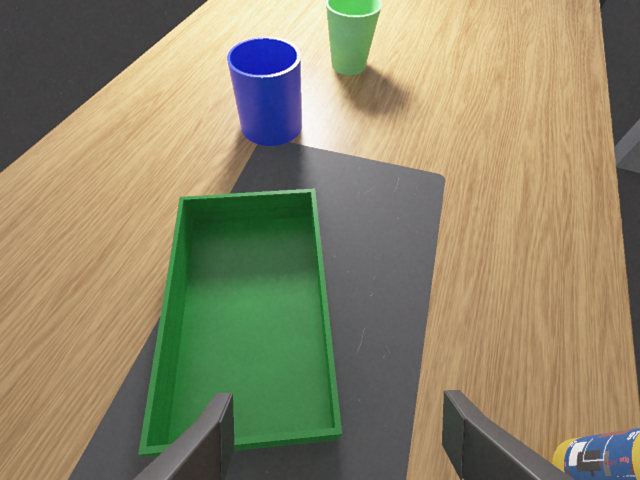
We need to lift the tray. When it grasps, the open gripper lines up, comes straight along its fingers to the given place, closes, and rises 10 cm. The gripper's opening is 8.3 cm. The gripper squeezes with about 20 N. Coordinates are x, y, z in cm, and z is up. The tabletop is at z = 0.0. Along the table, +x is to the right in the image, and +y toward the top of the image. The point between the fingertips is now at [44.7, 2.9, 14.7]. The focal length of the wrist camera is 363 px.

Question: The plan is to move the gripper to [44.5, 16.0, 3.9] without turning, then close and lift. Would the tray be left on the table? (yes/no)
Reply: no

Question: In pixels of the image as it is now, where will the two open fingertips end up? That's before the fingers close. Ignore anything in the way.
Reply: [275, 266] and [373, 265]

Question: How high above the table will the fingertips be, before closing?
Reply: 3.9 cm

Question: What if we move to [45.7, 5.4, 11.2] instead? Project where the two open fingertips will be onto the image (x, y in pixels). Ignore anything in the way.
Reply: [272, 375] and [433, 373]

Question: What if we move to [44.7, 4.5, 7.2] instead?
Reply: [260, 408] and [400, 406]

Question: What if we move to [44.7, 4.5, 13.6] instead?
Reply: [243, 382] and [428, 380]

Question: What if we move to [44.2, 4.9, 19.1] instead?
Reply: [200, 334] and [454, 332]
